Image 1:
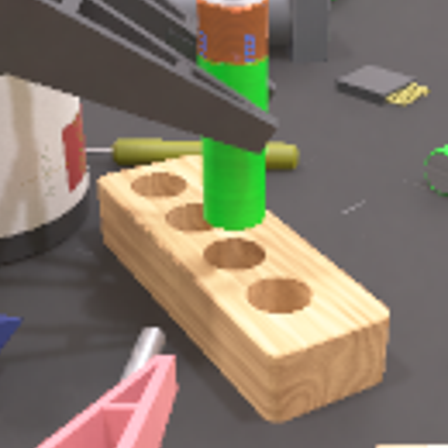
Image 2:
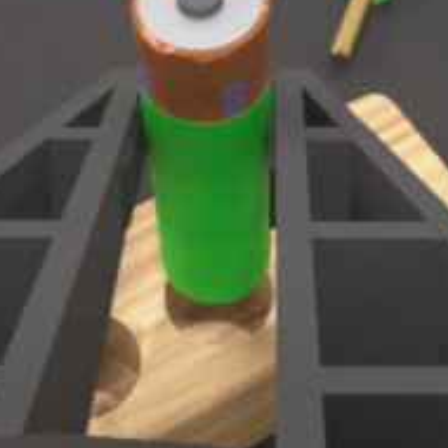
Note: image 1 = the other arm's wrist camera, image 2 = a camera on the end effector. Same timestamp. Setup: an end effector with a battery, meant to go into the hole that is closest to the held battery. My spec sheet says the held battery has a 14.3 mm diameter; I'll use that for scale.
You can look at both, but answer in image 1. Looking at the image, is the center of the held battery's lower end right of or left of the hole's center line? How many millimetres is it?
0 mm
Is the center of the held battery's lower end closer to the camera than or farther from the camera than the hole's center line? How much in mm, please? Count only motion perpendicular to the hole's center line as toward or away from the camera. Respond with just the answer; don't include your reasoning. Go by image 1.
0 mm
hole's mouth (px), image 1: (234, 254)
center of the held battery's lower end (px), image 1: (234, 216)
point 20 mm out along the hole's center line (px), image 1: (234, 177)
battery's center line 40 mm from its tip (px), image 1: (233, 45)
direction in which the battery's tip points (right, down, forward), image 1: [-0.04, 0.80, 0.60]
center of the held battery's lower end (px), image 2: (216, 255)
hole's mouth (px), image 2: (218, 294)
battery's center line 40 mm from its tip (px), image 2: (204, 62)
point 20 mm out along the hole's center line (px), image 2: (213, 214)
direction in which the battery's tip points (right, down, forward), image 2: [0.00, 0.71, 0.71]
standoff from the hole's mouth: 10 mm
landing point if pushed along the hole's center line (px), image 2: (218, 294)
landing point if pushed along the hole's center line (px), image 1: (234, 253)
